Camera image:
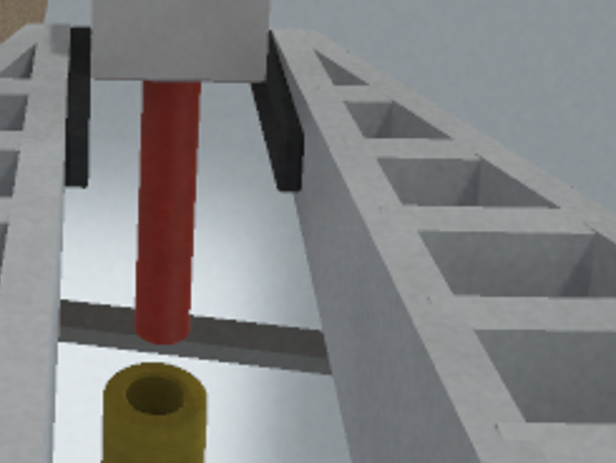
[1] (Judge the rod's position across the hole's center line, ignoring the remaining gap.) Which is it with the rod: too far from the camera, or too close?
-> Too far from the camera, 2.3 mm.
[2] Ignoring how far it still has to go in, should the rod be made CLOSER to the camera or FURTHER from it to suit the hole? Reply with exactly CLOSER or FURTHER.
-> CLOSER
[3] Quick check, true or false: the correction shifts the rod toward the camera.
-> True
